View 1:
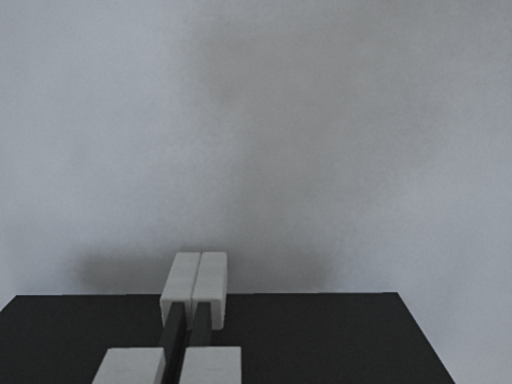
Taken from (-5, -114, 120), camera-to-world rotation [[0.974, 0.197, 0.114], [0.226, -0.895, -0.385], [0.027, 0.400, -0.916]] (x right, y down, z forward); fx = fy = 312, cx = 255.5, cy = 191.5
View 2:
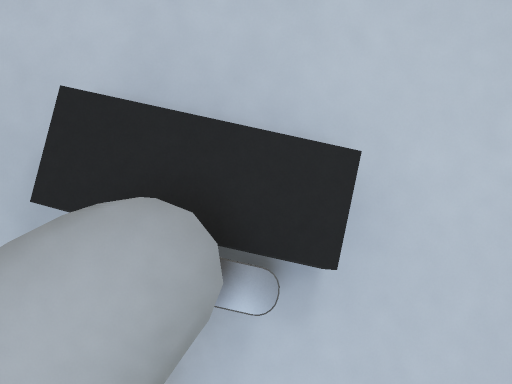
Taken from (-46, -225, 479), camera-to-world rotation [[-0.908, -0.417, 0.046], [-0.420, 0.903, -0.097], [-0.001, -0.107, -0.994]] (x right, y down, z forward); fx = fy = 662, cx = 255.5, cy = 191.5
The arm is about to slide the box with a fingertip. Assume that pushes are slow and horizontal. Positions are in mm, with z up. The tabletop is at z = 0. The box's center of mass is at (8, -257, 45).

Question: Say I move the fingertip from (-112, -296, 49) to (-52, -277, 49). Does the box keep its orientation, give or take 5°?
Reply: Yes.
